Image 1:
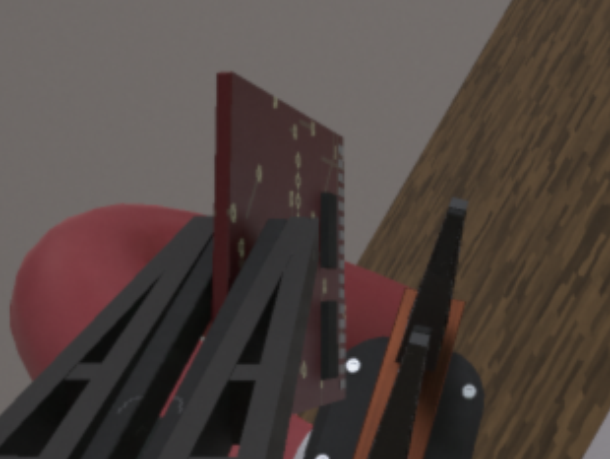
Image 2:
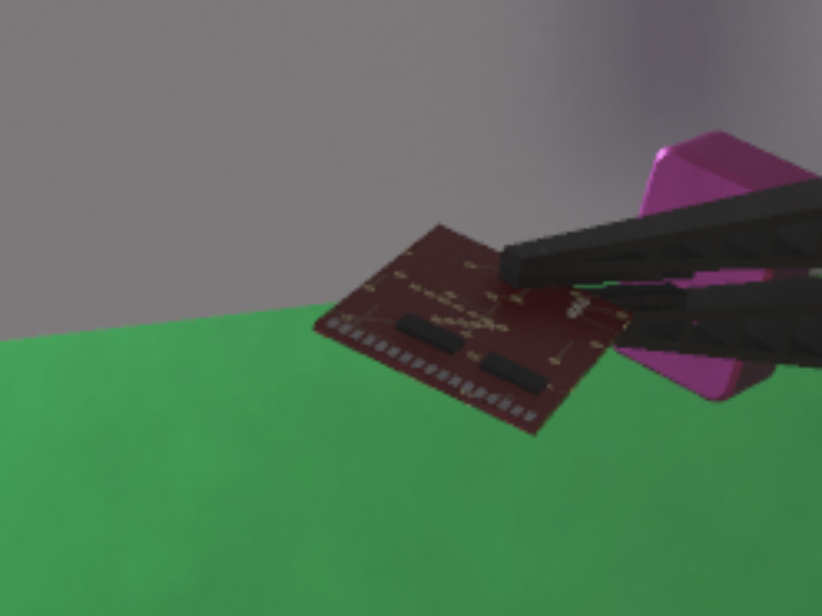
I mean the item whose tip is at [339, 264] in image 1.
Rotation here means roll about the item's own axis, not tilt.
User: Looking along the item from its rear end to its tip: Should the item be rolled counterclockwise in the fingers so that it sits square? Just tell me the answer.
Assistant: No
